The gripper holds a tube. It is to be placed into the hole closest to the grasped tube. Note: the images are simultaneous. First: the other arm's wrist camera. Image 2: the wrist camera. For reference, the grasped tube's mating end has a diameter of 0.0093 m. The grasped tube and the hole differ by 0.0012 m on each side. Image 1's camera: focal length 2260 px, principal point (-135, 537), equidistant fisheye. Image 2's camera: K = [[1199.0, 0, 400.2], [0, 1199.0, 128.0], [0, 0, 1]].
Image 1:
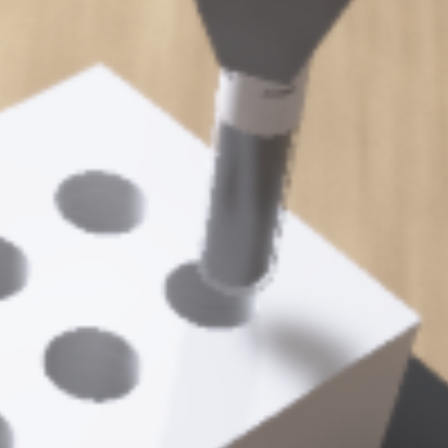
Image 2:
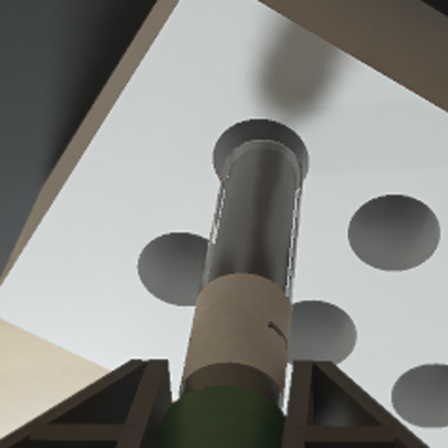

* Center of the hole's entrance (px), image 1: (211, 294)
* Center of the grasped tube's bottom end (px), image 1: (234, 270)
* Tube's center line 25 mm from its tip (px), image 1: (260, 104)
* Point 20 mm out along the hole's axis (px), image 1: (239, 168)
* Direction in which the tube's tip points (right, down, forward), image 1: [0.00, 0.63, 0.77]
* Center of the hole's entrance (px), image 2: (261, 160)
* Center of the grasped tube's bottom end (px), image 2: (263, 169)
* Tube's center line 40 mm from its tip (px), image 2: (227, 427)
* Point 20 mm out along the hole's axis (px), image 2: (244, 258)
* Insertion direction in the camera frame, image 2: [-0.02, -0.49, 0.87]
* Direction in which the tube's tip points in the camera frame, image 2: [-0.02, -0.53, 0.85]
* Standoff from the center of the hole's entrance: 5.4 mm
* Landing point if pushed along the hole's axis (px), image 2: (267, 146)
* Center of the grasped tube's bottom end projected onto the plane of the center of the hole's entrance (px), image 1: (226, 303)
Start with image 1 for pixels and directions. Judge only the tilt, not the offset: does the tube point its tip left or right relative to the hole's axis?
Right
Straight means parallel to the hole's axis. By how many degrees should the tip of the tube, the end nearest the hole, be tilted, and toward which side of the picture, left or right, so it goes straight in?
3° to the left
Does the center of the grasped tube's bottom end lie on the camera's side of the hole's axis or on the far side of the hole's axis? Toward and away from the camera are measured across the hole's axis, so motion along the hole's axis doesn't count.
Camera's side
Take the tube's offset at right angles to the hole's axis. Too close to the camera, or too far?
Too close.
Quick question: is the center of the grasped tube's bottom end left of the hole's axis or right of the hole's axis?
Right
